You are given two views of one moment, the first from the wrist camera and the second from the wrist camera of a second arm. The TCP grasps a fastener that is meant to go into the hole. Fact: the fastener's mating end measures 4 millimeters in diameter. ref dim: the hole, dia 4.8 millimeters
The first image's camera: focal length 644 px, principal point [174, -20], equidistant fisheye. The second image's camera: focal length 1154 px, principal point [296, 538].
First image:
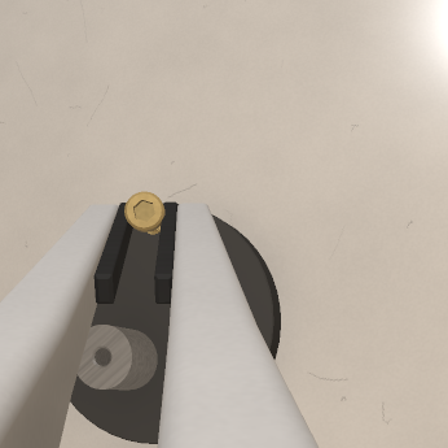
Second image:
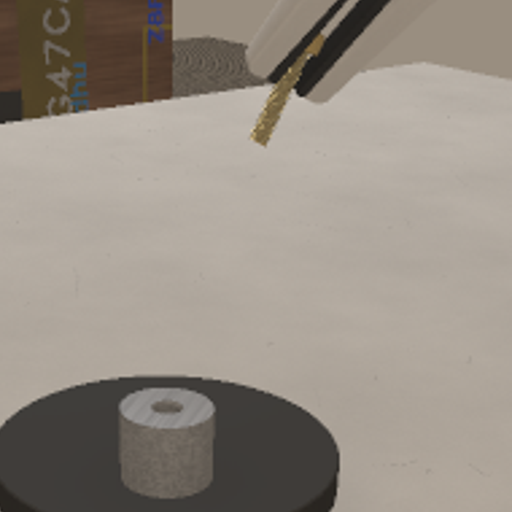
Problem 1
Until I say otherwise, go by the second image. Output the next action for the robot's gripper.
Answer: Swing the fastener's tail end 24° left and 5° closer to the camera, pivoting on its leading end. Move the fastener 15.7 mm left and 37.9 mm closer to the camera. Then guide it straight in.
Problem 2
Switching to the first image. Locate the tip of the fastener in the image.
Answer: [153, 224]
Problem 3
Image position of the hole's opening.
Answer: [101, 356]
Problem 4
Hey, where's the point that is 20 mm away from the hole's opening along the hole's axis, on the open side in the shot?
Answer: [56, 351]
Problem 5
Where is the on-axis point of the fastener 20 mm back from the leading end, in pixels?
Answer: [145, 212]
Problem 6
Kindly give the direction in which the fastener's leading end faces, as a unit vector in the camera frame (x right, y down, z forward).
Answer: [0.03, 0.46, 0.89]
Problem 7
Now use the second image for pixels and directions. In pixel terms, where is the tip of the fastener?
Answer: [257, 142]
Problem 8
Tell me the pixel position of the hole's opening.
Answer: [167, 407]
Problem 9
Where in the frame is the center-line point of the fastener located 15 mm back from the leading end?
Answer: [292, 67]
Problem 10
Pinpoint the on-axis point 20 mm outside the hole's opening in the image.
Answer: [167, 302]
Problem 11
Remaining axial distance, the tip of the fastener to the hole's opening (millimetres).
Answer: 39.3 mm
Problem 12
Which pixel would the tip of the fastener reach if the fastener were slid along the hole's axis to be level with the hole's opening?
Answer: [249, 332]
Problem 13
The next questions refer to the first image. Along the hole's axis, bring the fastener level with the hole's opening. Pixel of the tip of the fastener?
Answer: [225, 259]
